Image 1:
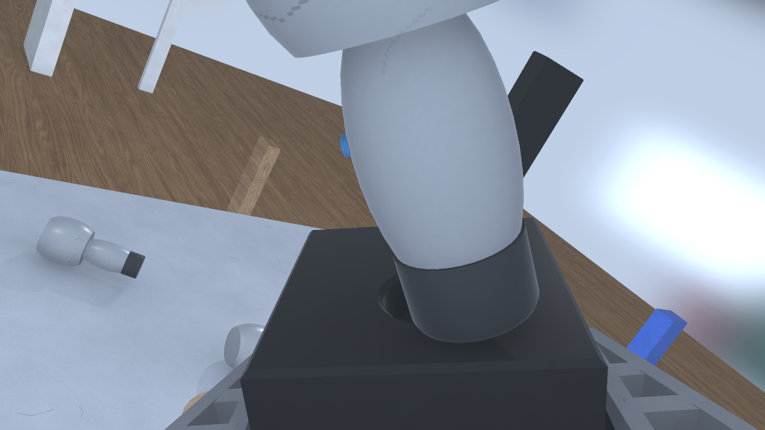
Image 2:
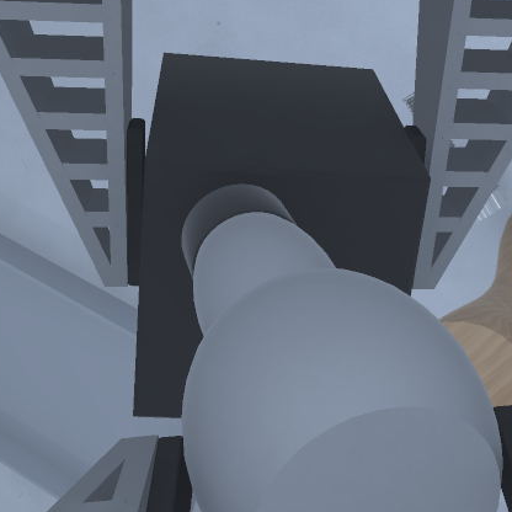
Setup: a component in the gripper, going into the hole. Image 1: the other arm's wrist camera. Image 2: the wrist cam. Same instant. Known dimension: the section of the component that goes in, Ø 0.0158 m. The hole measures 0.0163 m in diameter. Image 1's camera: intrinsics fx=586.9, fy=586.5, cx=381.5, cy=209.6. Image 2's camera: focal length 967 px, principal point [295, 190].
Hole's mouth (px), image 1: [441, 291]
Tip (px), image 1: [475, 305]
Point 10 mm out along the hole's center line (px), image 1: [437, 224]
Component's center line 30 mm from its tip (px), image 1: [412, 65]
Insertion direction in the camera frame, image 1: [0.09, 0.93, 0.34]
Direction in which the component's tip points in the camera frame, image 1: [0.27, 0.90, 0.35]
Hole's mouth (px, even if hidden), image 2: [258, 277]
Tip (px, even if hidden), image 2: [235, 233]
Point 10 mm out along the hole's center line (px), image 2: [261, 312]
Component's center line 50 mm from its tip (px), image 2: [345, 450]
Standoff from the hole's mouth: 2.3 mm
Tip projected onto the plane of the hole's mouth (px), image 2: [235, 226]
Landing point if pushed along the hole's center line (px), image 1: [475, 321]

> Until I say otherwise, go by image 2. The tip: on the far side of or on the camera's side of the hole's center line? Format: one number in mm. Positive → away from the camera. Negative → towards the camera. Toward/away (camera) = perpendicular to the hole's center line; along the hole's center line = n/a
-8.5

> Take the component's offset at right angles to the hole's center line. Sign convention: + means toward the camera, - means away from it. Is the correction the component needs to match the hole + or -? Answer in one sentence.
The correction is -.

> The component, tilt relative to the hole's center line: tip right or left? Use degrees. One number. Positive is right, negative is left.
-10.9

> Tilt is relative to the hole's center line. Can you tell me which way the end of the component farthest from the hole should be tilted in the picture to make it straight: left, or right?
Left

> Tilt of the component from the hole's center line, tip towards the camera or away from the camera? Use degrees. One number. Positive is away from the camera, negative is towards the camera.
+0.3

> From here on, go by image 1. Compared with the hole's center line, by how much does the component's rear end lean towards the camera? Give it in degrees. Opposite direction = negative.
+2.2

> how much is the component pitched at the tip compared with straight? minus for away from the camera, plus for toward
-2.2°
